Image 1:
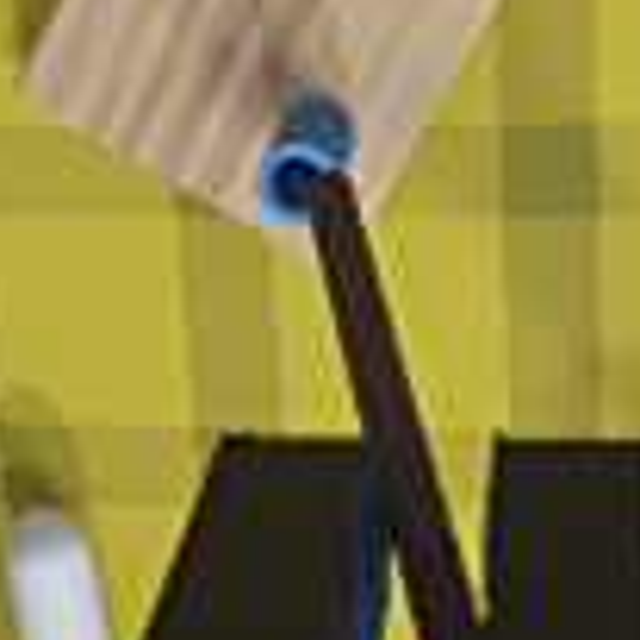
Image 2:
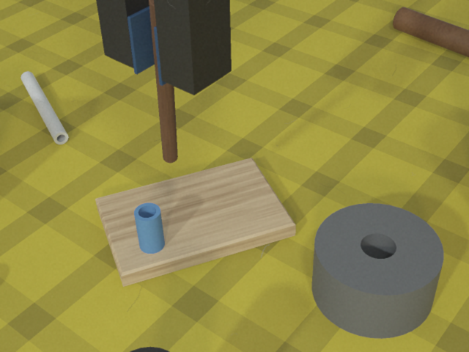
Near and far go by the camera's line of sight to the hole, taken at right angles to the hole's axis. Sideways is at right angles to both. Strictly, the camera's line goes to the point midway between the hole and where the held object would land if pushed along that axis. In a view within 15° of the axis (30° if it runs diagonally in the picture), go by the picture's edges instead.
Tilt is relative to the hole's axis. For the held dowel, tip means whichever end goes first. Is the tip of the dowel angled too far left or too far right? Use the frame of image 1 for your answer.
Too far left
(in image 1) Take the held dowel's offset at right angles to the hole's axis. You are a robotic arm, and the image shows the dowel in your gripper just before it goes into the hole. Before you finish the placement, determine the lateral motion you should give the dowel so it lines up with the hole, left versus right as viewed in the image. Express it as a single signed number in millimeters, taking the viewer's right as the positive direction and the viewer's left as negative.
-3.1 mm
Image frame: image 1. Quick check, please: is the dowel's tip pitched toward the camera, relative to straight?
Yes
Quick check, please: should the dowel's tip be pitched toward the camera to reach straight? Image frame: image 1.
No
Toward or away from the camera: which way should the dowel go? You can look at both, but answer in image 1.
Away from the camera
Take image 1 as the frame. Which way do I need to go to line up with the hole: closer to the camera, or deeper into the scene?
Deeper into the scene.
